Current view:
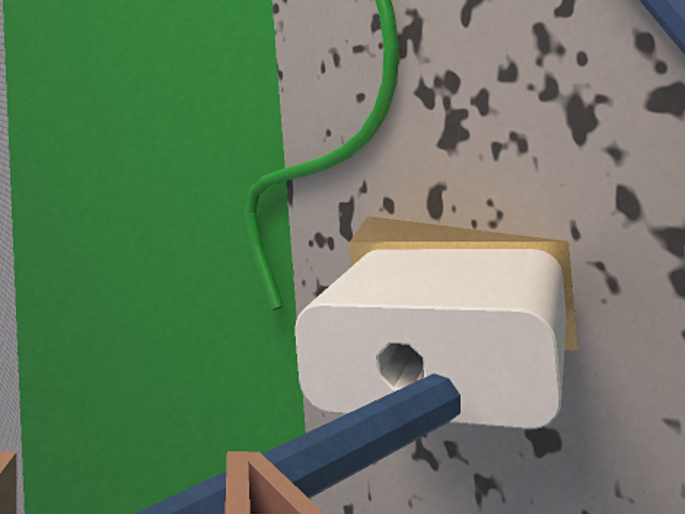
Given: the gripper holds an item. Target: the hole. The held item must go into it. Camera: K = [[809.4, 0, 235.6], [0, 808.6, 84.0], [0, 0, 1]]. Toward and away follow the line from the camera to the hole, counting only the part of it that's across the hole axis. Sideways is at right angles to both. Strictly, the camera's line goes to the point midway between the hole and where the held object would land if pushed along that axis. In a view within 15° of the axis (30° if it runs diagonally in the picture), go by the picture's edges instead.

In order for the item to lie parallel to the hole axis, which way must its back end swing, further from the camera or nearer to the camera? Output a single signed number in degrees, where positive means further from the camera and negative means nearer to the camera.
-13
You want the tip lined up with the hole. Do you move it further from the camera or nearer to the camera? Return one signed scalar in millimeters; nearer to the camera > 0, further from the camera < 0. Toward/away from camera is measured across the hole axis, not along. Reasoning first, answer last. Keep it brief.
Tip at (442, 397), hole at (400, 366)
Gap along the axis ≈ 16.0 mm
Pushed straight in, it lands at (455, 364)
Its miss has a component of 30.4 px nearer to the camera
Scale that way ≈ 5.05 px/mm
Offset = 30.4 / 5.05 = 6.0 mm
So: -6.0
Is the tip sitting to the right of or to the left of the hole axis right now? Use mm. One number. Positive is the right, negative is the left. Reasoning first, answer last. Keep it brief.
Tip at (442, 397), hole at (400, 366)
Gap along the axis ≈ 16.0 mm
Pushed straight in, it lands at (455, 364)
Its miss has a component of 48.0 px to the right
Scale that way ≈ 5.73 px/mm
Offset = 48.0 / 5.73 = 8.4 mm
So: 8.4
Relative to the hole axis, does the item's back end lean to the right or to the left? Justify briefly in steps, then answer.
Tip at (442, 397)
30 mm back along its center line: (318, 459)
If it were straight, that would be at (406, 482)
The difference has a component of 89.6 px to the left
At about 7.81 px/mm, that's 89.6 / 7.81 = 11.5 mm
Its back end leans asin(11.5 / 30) = 23° that way, so its tip points to the right
So: Left
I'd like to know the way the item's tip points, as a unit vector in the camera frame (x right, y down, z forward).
[0.75, -0.04, 0.66]
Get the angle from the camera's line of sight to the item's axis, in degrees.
41°
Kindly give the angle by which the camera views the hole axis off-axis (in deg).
23°
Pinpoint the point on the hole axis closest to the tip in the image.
(381, 398)
